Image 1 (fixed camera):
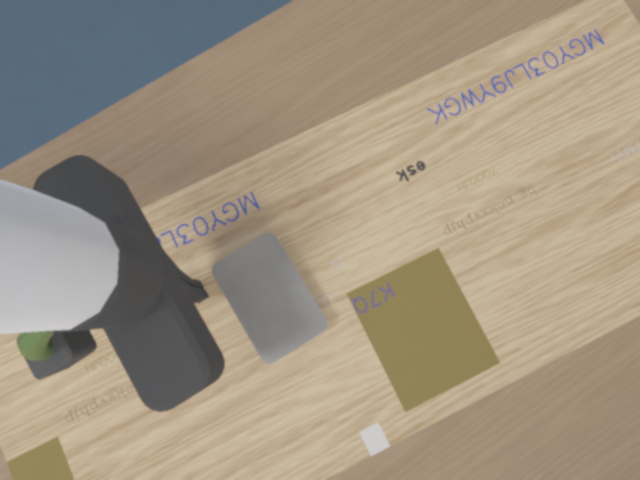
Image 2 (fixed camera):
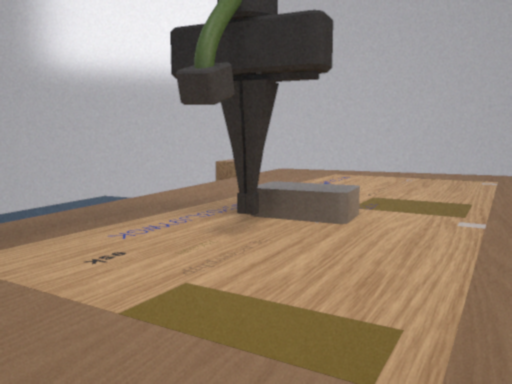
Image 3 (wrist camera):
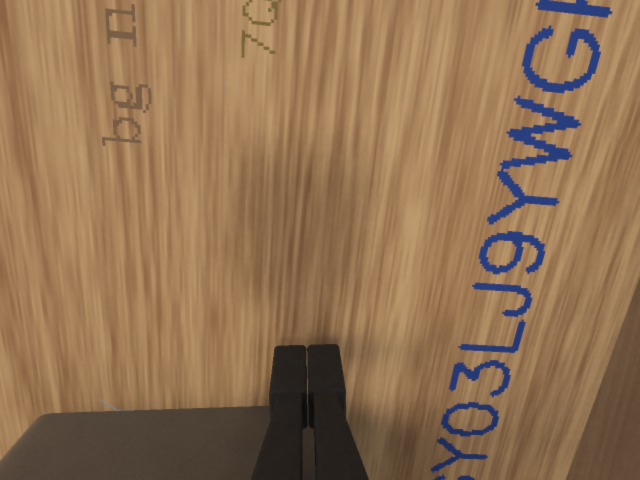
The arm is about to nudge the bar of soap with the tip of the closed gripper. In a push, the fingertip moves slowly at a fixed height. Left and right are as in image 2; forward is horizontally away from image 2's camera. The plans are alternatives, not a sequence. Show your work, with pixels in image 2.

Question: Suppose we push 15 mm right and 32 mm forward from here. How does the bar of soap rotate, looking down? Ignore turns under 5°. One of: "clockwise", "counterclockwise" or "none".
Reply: Center of mass: (305, 200)
Path: (248, 213) to (264, 207)
Looking along the push, its line passes 36 mm left of the center of mass.
Pushing on the left turns it clockwise.
Answer: clockwise

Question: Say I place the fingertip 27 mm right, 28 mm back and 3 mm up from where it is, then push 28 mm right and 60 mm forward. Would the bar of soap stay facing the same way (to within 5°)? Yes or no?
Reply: Center of mass: (305, 200)
Path: (280, 215) to (306, 203)
The line of the push goes through the center of mass.
That leaves almost no lever to turn it.
Answer: Yes

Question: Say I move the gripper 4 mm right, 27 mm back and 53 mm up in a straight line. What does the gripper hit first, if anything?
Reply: Path of the gripper's tip: (248, 213) to (252, 153)
Height above the table: 7 mm to 60 mm
Nothing is in the way.
Answer: Nothing

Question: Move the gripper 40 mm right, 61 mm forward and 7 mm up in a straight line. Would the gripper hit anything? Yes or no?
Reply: Path of the gripper's tip: (248, 213) to (289, 195)
Height above the table: 7 mm to 14 mm
After 15 mm, a finger hits the bar of soap at (261, 208).
Answer: Yes

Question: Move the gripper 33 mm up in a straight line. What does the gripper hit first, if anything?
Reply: Path of the gripper's tip: (248, 213) to (247, 175)
Height above the table: 7 mm to 40 mm
Nothing is in the way.
Answer: Nothing
